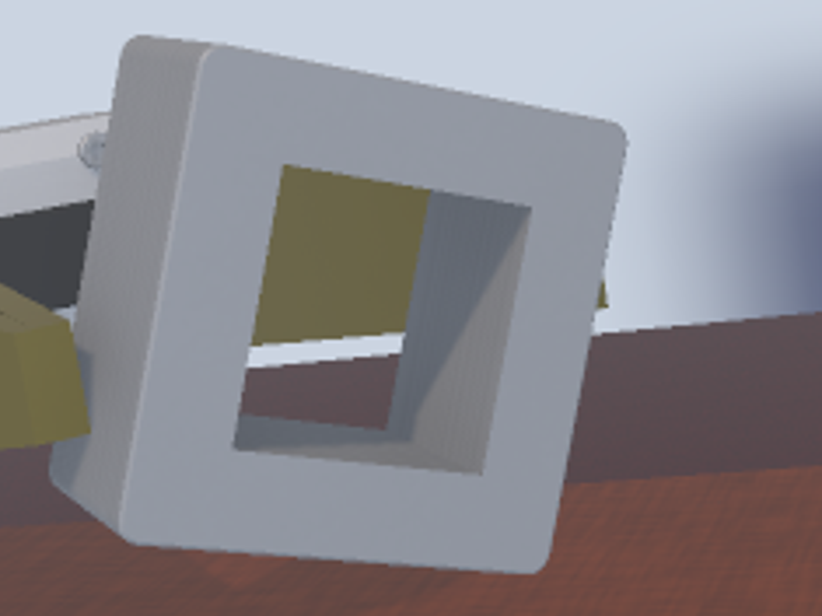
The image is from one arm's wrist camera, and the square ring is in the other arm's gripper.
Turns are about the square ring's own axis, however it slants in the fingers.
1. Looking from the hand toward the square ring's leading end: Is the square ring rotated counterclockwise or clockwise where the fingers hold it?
Counterclockwise
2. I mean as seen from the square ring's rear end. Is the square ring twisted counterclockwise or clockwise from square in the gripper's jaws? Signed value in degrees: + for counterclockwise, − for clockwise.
19
